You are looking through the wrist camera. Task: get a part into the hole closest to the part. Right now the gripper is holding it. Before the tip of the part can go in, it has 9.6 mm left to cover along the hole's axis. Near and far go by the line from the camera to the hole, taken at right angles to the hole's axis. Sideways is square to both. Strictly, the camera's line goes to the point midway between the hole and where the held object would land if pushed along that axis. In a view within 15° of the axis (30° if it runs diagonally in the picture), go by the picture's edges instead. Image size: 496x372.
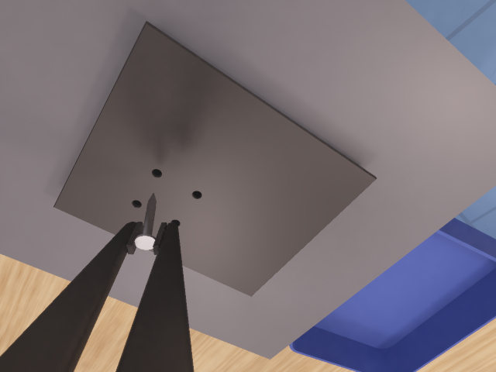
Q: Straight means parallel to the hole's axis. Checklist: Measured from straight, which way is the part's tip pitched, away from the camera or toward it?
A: The tip is pitched 5° toward the camera.
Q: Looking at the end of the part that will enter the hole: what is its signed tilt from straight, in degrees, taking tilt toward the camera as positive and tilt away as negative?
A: 5°
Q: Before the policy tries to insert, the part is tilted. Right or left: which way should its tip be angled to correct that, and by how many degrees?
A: Right, 7 degrees
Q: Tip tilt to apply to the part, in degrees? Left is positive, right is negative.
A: -7°
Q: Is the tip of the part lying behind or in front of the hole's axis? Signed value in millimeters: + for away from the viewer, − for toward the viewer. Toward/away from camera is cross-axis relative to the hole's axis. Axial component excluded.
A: +3.3
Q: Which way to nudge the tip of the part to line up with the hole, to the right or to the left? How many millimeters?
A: 1.7 mm left
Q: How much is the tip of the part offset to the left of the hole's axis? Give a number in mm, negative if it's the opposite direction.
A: -1.7
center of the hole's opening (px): x=156, y=173
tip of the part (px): x=153, y=193
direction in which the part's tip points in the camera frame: [-0.08, -0.67, 0.74]
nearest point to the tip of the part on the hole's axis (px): x=151, y=185
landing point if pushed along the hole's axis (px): x=158, y=180
